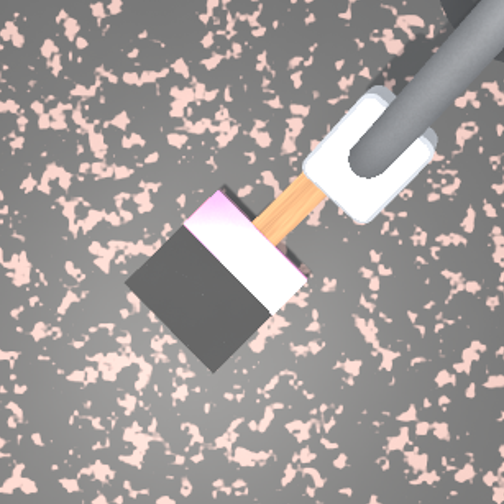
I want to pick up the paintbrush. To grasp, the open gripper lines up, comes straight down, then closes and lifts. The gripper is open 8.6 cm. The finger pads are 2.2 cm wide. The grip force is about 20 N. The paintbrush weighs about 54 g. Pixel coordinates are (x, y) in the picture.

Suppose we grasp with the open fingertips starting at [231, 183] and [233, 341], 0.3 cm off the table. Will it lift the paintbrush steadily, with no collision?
No
